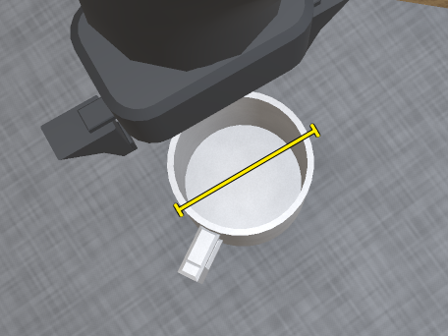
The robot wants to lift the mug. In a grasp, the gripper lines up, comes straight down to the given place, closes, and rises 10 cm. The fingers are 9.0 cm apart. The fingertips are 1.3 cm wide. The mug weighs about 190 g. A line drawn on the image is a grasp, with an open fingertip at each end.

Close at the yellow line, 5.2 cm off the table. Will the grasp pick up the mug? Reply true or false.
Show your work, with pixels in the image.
Open fingertips: [178, 210] and [315, 130]
Way in: clear.
The fingers overlap it by 2.5 cm from their tips.
Width at the pads: 7.8 cm
Once gripped, the pads press on it head-on.
Weight: about 190 g
Center of mass: [237, 183], 0.4 cm horizontally from the middle of where it's gripped
The pads can hold that.
Answer: true
